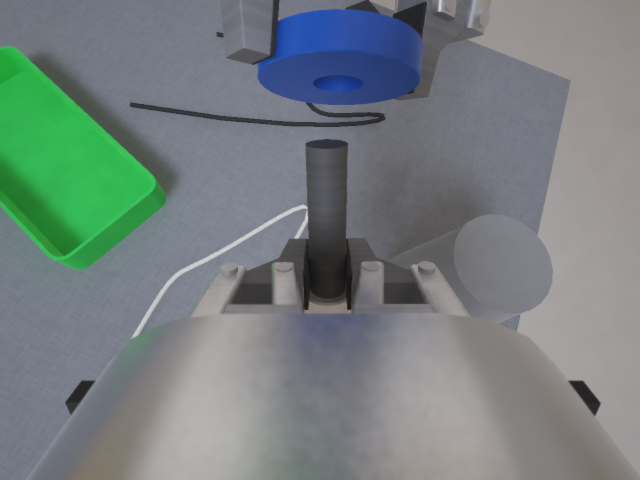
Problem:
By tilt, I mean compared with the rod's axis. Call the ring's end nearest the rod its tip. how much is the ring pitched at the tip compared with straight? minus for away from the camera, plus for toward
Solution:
+21.7°
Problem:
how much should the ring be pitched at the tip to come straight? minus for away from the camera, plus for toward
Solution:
-21.7°
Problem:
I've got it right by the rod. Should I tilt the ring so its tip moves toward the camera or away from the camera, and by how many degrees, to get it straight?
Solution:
Tip away from the camera, 21.7°
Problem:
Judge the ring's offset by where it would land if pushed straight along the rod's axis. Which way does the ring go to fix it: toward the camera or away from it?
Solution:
Toward the camera, 4.9 mm.
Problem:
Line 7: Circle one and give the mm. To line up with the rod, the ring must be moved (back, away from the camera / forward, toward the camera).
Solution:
Forward, toward the camera, 4.9 mm
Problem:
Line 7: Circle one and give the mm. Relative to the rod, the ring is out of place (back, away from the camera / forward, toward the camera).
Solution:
Back, away from the camera, 4.9 mm
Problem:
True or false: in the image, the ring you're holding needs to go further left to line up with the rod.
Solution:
True
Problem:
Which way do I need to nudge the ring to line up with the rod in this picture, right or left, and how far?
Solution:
Left, 3.1 mm
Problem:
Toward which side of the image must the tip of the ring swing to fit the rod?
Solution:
Right
